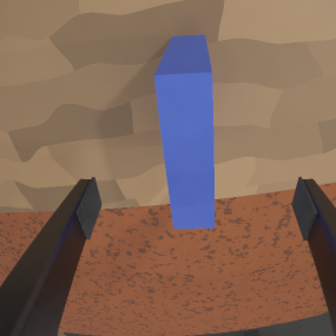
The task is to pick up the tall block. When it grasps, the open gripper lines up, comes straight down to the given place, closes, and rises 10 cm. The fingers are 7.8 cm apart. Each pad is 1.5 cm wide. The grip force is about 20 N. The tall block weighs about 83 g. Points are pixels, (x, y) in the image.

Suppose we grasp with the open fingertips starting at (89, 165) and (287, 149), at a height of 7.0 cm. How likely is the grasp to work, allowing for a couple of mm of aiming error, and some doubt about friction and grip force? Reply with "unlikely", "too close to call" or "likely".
too close to call
